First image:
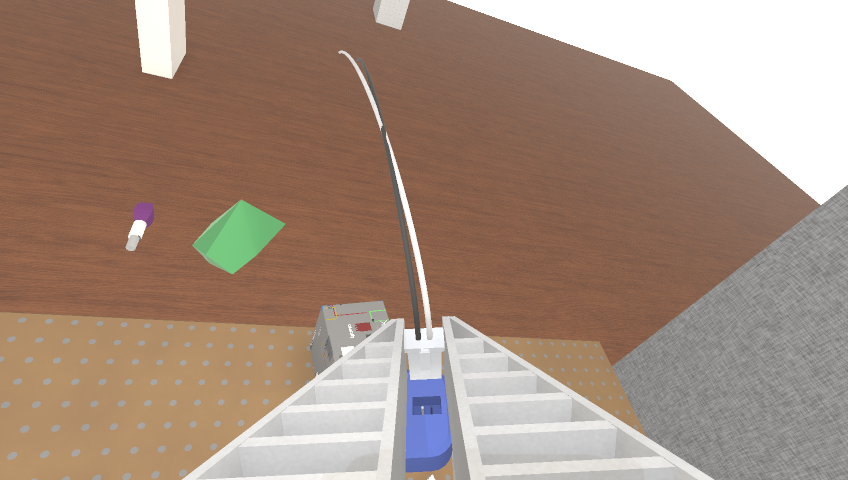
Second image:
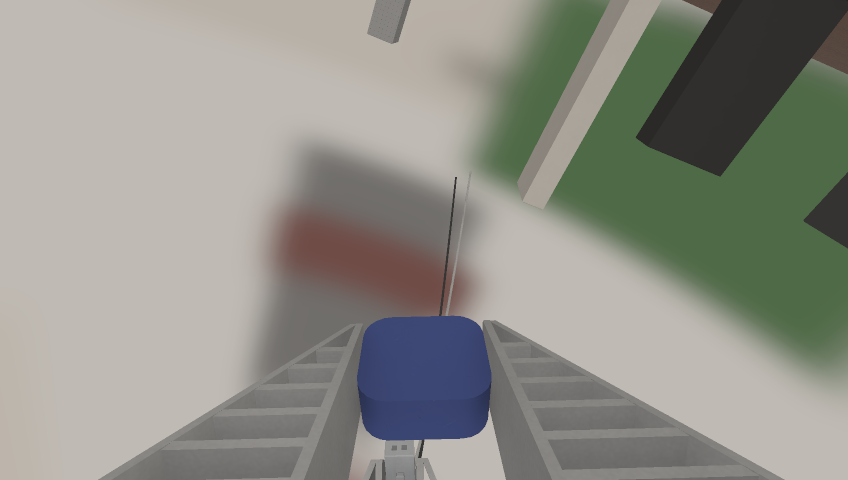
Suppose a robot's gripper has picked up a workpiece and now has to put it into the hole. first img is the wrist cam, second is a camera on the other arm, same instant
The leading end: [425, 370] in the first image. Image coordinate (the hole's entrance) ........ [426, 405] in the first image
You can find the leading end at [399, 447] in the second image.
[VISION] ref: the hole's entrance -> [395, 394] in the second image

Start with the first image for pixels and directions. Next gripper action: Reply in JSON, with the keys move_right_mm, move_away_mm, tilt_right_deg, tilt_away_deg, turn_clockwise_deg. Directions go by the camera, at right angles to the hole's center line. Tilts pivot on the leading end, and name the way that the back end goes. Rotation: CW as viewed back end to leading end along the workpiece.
{"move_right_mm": -0.1, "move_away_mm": 0.0, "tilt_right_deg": 0, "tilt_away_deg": 0, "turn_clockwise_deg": 0}
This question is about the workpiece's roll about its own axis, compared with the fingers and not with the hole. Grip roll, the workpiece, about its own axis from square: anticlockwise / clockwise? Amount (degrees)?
0 degrees
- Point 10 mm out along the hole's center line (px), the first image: [426, 392]
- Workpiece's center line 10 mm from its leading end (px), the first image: [424, 353]
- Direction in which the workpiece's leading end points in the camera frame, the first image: [0.02, 0.70, 0.71]
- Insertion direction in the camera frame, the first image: [0.02, 0.70, 0.71]
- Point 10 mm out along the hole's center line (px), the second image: [397, 417]
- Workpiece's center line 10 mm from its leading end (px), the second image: [400, 467]
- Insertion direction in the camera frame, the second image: [-0.02, -0.87, -0.49]
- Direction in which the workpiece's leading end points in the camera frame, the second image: [-0.02, -0.87, -0.49]
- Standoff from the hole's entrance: 24.1 mm
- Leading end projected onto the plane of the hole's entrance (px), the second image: [395, 394]
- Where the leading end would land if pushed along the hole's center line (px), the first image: [427, 405]
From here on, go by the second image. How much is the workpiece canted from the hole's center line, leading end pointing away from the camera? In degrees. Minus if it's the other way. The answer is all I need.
0
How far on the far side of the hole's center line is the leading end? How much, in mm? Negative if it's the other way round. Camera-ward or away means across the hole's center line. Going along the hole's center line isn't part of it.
0.0
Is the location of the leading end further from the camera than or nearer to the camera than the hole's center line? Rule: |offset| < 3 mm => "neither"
neither
